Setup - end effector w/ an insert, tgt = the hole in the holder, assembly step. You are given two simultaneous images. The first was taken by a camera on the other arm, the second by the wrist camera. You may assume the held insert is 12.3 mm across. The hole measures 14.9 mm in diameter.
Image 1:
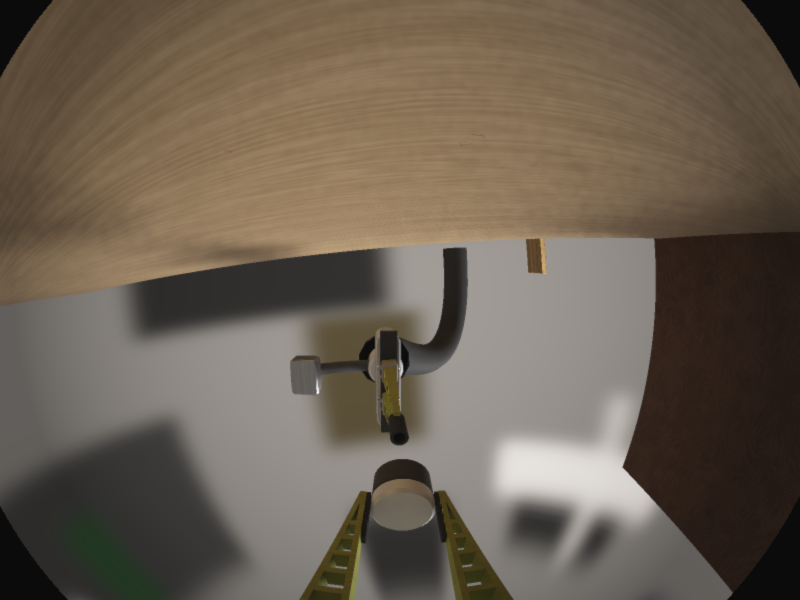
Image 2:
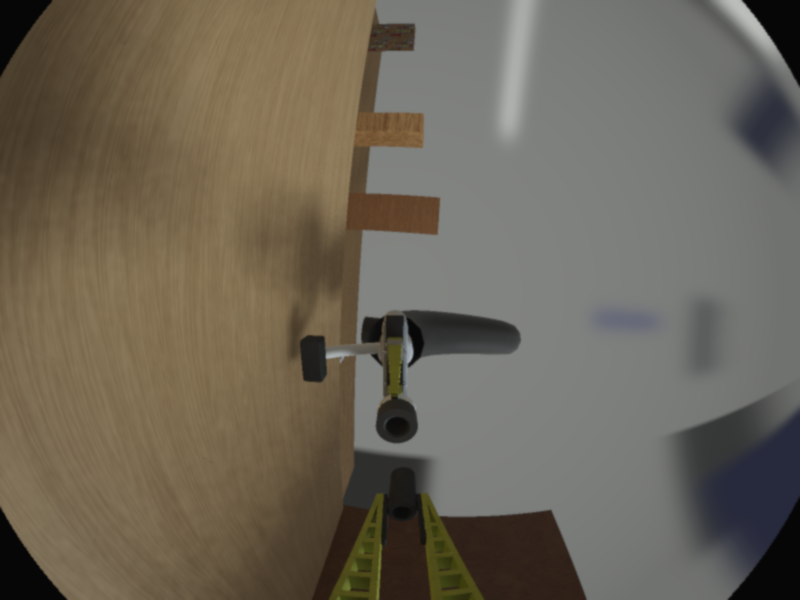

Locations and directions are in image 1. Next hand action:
Tilt the insert's rear end 4.4° right and 2.1° away from the camera, pivoting on its leading end. Move the insert 1 mm right and 3 mm toward the camera. Then push it straight in.
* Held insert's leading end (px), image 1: (399, 438)
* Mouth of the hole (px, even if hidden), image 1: (402, 480)
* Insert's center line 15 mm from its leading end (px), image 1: (397, 427)
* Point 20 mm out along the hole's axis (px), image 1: (401, 459)
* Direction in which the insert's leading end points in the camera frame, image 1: [0.08, 0.04, -1.00]
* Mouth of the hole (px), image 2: (396, 426)
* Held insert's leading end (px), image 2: (403, 476)
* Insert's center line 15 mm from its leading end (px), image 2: (402, 495)
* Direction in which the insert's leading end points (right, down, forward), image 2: [0.03, -0.01, 1.00]
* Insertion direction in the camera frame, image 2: [0.00, -0.09, 1.00]
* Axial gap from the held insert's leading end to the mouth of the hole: 50 mm
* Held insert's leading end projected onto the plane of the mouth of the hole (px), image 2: (401, 425)
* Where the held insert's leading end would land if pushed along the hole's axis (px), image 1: (400, 484)
